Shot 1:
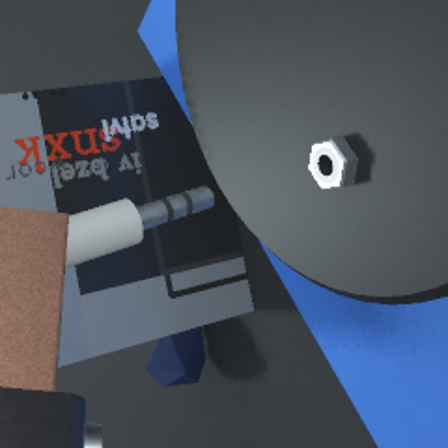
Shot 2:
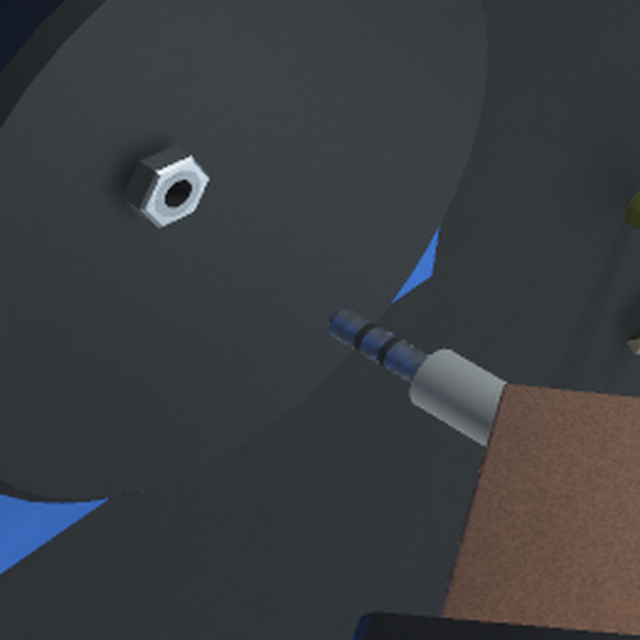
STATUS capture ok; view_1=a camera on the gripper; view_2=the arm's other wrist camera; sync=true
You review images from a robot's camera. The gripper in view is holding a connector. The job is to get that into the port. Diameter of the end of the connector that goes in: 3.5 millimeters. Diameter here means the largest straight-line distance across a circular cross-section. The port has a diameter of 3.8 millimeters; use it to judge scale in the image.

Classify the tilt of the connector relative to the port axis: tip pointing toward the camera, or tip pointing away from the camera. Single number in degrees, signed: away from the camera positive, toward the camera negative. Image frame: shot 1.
-4.1

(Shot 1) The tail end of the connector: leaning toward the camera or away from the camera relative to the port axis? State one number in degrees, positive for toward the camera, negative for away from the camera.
-4.1

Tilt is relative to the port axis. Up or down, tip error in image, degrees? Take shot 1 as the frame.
Up 5.8°

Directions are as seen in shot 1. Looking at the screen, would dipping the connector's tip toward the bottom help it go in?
Yes

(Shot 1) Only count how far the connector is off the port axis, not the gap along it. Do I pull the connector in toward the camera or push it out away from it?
Push it out away from the camera, 2 mm.

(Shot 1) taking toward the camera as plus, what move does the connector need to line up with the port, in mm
-2 mm

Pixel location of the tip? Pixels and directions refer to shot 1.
(209, 195)

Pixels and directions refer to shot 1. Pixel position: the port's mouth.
(325, 165)

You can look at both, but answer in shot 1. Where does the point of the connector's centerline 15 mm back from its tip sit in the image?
(125, 223)

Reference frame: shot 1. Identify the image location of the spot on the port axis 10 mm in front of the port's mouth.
(280, 174)

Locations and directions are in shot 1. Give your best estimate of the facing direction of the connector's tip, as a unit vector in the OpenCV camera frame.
[0.88, -0.23, 0.42]

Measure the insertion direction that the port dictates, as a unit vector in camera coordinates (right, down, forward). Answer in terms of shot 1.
[0.87, -0.11, 0.47]

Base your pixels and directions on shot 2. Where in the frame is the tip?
(337, 320)

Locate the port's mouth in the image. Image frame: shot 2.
(178, 193)

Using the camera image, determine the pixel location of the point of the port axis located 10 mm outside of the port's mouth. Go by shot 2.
(242, 234)

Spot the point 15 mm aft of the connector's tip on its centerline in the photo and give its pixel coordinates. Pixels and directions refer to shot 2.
(439, 381)

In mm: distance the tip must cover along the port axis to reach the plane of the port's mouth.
26 mm

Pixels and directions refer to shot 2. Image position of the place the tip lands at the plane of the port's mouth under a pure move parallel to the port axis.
(163, 209)

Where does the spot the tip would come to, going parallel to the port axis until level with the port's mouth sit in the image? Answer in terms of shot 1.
(335, 170)

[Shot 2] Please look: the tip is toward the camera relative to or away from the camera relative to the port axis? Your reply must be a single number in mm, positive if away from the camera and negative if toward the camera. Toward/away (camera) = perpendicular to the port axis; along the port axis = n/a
0
